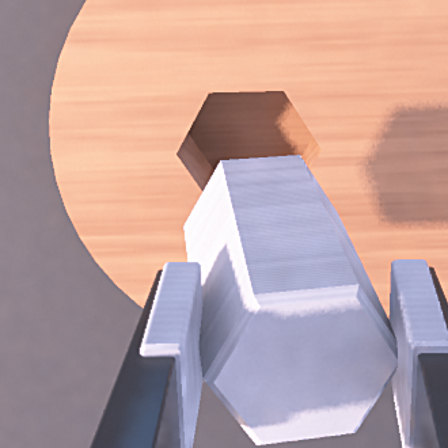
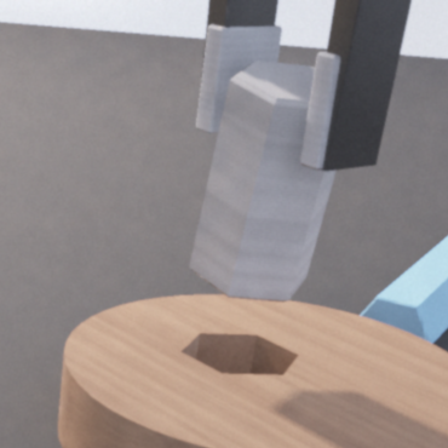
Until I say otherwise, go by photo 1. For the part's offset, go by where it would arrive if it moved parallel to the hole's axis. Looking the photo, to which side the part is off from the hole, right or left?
Right

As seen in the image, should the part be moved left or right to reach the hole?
Left

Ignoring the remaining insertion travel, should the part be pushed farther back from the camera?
No.

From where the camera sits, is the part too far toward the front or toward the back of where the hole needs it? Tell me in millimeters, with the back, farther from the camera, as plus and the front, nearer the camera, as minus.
+4 mm

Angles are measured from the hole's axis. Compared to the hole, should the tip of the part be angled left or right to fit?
Right.
